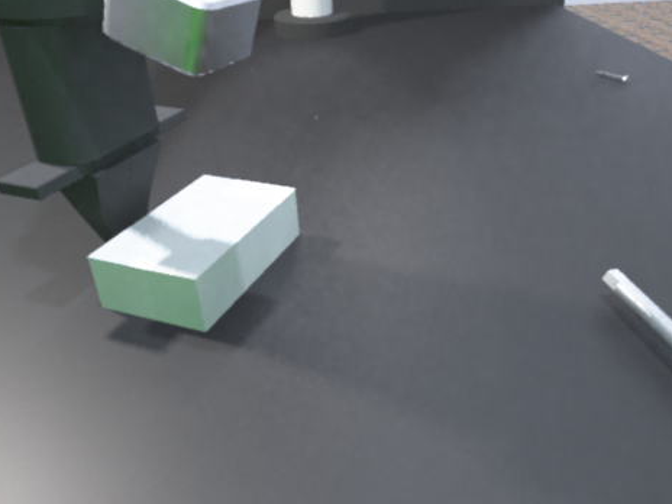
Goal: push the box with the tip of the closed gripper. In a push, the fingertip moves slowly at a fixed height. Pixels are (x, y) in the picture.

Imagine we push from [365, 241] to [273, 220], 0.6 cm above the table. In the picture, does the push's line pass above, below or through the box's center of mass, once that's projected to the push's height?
Above it

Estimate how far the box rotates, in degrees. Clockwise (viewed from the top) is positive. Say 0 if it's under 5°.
-18
